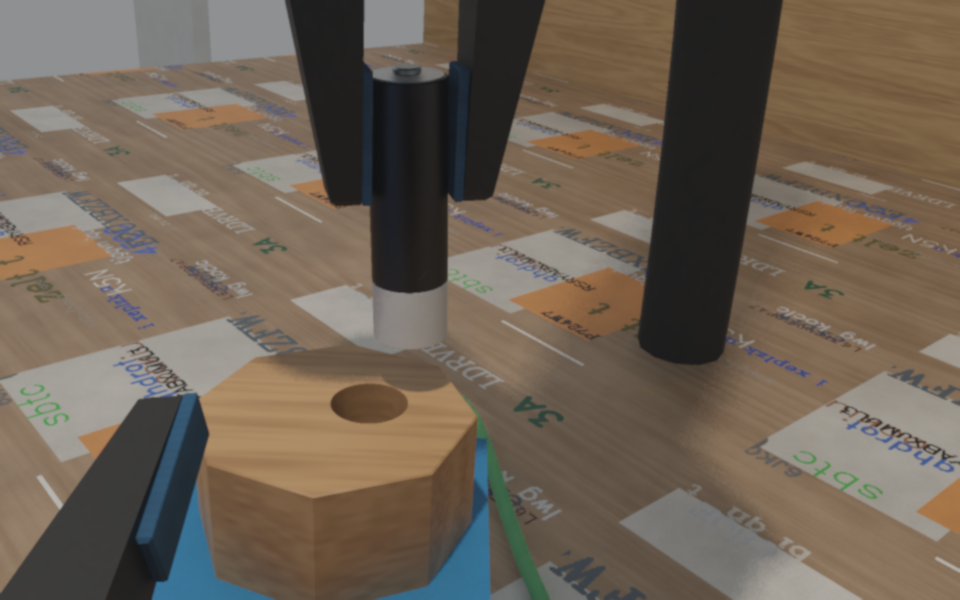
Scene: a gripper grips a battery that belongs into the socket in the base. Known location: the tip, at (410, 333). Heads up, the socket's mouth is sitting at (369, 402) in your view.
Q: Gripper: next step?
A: Tilt the battery's upper end 2° right, pivoting on its tip. Shift the battery 7.6 mm left and 7.9 mm towards the camera. Then guide it straight in.
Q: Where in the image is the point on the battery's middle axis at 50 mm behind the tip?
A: (406, 73)
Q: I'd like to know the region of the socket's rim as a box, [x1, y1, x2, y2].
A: [330, 383, 408, 423]
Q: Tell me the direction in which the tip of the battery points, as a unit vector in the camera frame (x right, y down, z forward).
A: [-0.02, 0.91, 0.42]
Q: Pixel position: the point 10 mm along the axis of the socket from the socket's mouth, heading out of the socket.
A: (369, 356)
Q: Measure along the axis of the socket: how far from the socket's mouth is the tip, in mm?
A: 10.8 mm
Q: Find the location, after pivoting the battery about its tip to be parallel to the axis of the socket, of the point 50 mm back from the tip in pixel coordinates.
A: (417, 73)
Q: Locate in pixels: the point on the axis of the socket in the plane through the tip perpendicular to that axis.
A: (369, 352)
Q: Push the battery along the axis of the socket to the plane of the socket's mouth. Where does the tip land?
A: (409, 382)
